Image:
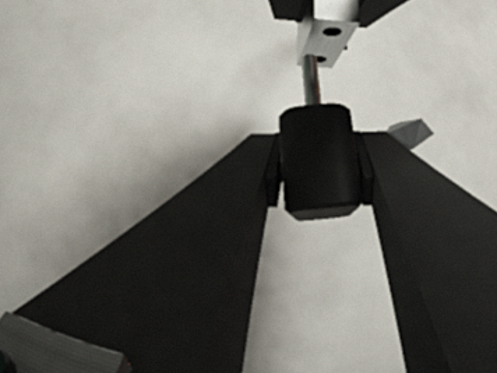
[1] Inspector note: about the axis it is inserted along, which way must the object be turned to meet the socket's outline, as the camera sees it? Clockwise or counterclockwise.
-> clockwise
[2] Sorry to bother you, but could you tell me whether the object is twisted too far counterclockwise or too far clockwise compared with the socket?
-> Counterclockwise
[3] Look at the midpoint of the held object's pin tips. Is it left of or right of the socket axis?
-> Left
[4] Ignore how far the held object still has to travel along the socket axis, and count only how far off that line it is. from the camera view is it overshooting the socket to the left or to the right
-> to the left
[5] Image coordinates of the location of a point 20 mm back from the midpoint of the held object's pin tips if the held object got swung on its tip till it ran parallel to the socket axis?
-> (310,138)
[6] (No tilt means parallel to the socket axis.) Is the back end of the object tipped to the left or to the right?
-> right
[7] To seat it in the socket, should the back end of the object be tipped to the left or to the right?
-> left
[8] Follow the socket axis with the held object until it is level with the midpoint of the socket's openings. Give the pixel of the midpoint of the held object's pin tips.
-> (309,46)
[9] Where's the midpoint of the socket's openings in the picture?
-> (324,46)
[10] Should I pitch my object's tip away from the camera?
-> No.
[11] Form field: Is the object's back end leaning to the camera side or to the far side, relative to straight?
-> The back end leans 5° to the camera side.
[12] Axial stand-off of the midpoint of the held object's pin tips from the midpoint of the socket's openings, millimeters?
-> 9.0 mm
